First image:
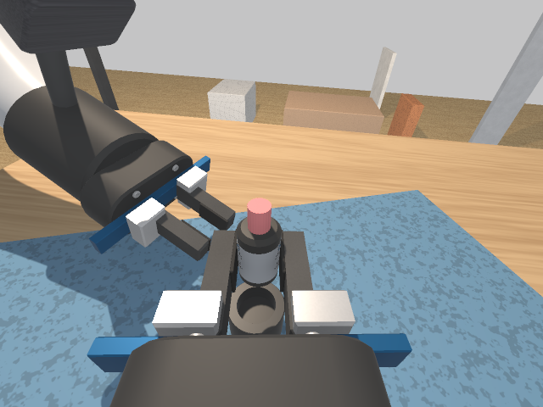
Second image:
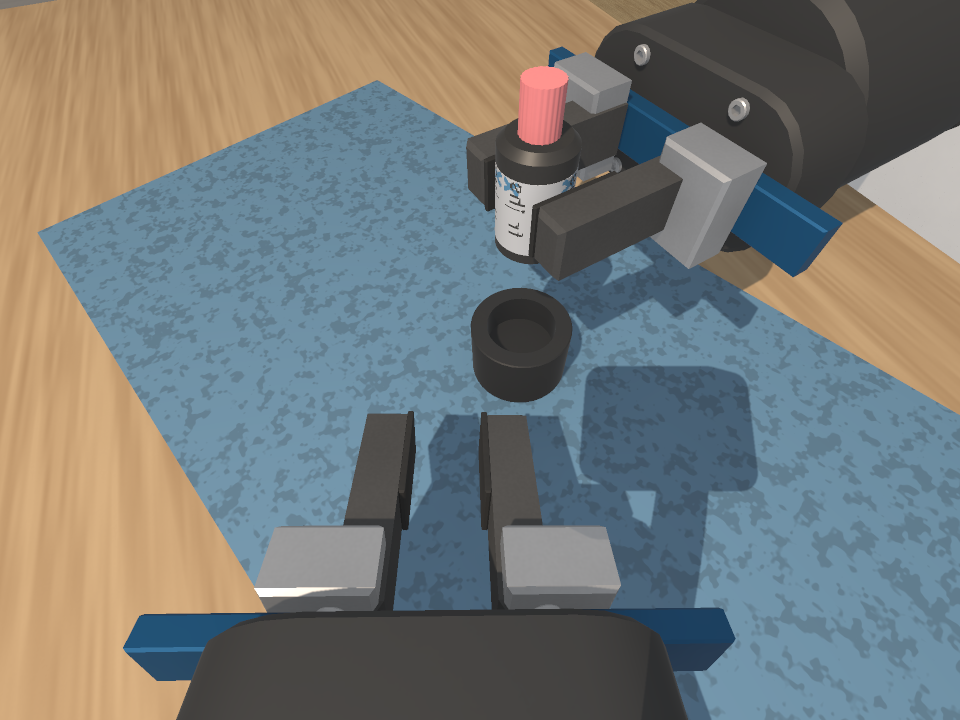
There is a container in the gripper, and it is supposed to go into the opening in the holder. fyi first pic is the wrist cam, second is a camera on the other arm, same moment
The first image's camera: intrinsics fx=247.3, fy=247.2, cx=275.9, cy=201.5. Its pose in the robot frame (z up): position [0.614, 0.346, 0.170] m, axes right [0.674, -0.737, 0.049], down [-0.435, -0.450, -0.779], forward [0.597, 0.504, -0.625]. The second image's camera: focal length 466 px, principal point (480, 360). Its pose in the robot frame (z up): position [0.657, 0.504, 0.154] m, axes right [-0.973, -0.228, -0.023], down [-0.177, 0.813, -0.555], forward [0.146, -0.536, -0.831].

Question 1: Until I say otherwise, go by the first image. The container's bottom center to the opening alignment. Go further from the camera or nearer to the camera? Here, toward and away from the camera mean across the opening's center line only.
further

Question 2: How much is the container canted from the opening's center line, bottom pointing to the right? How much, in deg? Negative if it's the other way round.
0

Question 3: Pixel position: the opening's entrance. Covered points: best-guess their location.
(256, 304)

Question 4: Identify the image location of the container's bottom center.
(258, 271)

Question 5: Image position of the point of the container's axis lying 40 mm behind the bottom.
(259, 215)

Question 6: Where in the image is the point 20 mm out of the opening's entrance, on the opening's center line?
(256, 285)

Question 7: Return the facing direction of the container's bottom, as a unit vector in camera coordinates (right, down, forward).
[-0.05, 0.78, 0.63]

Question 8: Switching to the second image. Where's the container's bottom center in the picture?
(529, 244)

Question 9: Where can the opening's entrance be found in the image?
(521, 324)

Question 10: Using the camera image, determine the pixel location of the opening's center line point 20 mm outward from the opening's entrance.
(524, 285)

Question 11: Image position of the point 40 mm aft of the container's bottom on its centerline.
(541, 104)

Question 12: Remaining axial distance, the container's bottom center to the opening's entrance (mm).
35.3 mm

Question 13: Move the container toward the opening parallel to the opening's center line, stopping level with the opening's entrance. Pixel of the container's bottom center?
(522, 320)

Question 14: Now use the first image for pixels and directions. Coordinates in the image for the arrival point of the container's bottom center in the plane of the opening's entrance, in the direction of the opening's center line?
(258, 306)

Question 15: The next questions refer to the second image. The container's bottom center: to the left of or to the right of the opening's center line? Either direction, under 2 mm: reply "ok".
ok
